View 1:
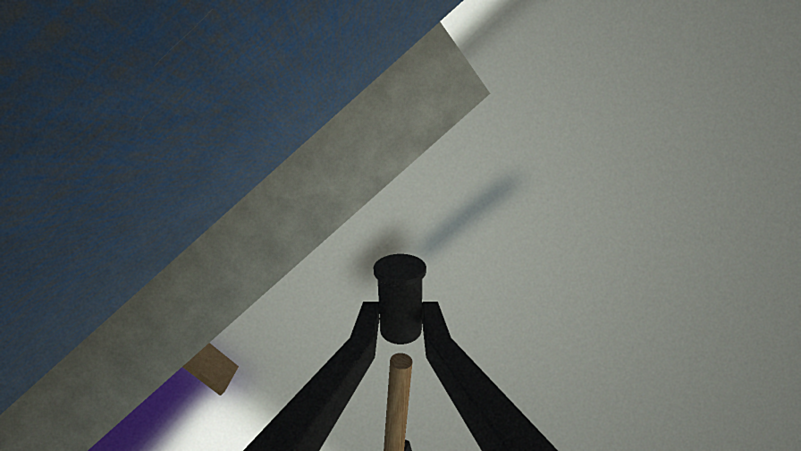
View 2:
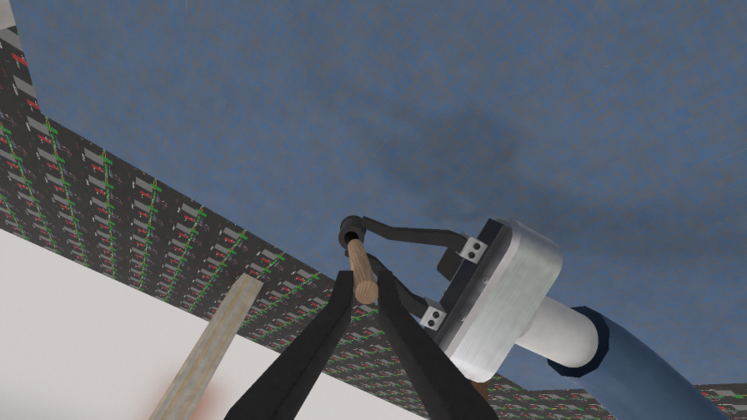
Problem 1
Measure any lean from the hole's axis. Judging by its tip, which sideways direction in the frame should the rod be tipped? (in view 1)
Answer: Left

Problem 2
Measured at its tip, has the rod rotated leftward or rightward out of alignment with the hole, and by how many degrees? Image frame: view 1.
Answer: Rightward, 4.7°

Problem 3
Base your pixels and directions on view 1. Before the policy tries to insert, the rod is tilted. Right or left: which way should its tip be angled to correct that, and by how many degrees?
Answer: Left, 4.7 degrees

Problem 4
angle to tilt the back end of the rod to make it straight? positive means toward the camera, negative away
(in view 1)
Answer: -4.3°

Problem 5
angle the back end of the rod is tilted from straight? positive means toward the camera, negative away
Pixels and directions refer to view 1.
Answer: +4.3°

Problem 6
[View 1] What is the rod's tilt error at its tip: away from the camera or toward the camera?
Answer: The tip is off by 4.3° away from the camera.

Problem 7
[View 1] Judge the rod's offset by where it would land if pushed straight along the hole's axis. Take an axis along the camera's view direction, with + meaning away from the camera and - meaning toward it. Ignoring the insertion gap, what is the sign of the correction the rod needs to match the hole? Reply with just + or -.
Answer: +

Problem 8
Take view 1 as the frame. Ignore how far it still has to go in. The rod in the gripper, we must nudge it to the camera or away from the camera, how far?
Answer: Away from the camera, 4 mm.
